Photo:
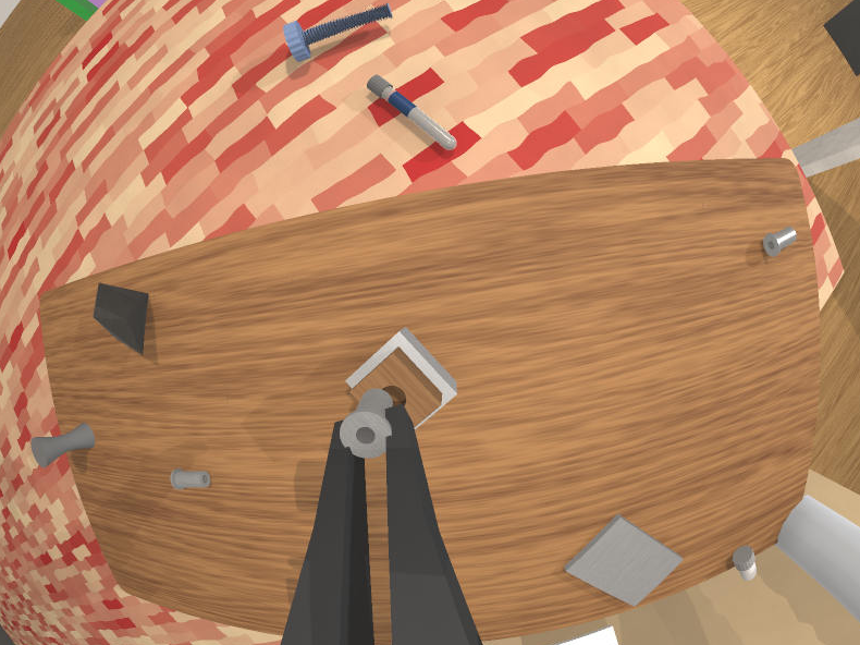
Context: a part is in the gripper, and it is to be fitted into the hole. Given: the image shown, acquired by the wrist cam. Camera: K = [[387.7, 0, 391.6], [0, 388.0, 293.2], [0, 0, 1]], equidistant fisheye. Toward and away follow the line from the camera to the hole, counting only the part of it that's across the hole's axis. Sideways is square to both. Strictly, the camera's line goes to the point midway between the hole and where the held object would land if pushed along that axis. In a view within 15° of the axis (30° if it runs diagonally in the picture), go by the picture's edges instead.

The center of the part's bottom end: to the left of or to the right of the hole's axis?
left

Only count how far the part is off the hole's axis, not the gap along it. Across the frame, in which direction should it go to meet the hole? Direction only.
right

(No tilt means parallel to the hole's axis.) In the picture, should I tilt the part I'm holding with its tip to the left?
No

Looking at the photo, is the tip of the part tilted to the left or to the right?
To the left.

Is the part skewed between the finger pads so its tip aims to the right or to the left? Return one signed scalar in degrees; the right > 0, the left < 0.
-1

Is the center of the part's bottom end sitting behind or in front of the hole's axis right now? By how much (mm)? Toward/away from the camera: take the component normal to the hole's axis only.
4 mm in front

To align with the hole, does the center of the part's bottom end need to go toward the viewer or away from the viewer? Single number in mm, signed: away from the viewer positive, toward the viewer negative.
4

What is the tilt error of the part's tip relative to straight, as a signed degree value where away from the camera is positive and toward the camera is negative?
-3°

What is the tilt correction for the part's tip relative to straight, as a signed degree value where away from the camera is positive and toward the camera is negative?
+3°
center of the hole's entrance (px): (392, 399)
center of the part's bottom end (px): (376, 403)
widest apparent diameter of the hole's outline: 28 px
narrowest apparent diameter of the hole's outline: 27 px
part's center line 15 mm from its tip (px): (371, 419)
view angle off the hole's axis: 17 degrees
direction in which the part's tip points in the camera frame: [0.09, -0.09, 0.99]
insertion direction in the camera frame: [0.14, 0.00, 0.99]
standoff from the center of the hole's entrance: 29 mm
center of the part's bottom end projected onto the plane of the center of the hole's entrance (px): (388, 386)
